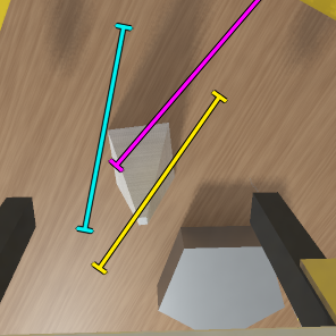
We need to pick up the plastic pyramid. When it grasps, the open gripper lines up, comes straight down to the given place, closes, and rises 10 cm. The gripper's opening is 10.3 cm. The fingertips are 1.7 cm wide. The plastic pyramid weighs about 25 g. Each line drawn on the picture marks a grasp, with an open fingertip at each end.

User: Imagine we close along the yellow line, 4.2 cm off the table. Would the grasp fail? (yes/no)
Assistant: no
